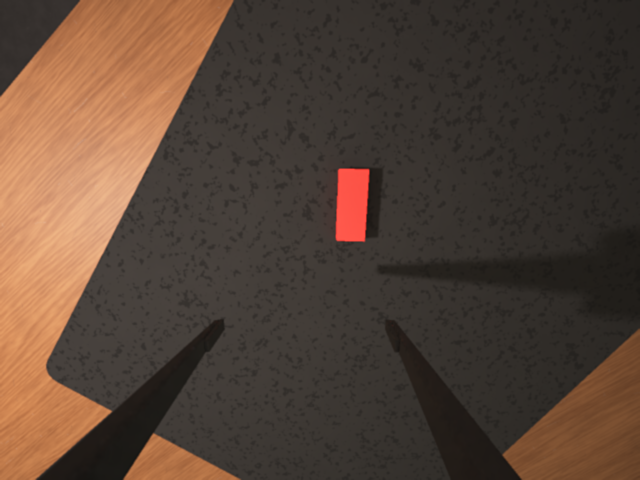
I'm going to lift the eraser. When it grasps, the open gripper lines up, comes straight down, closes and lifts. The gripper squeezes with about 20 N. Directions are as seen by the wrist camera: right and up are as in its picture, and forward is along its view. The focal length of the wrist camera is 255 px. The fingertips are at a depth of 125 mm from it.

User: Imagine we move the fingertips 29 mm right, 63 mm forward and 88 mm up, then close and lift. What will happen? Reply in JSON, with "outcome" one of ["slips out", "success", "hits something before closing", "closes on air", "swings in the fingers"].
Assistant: {"outcome": "success"}

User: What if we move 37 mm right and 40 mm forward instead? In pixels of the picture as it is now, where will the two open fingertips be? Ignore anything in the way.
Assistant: [304, 303] and [425, 303]

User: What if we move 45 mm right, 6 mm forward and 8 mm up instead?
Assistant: [316, 305] and [470, 305]

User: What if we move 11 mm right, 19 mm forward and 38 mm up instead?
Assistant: [257, 246] and [396, 246]

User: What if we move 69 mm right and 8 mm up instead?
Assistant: [364, 306] and [526, 306]
